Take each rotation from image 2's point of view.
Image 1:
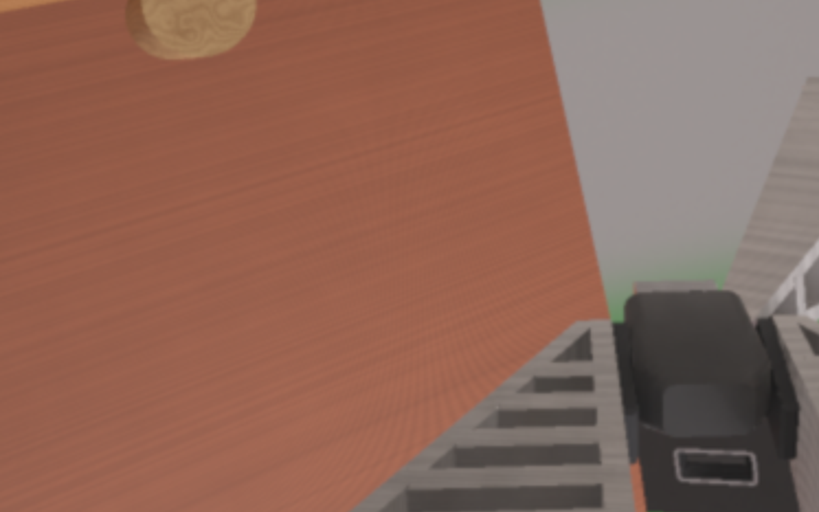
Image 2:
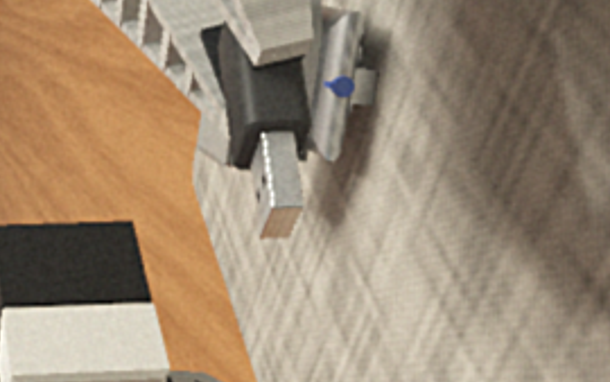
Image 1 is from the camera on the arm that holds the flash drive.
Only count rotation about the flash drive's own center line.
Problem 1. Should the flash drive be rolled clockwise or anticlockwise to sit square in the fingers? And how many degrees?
0°
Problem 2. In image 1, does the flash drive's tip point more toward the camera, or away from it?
Away
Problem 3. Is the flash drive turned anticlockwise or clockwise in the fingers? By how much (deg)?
0°
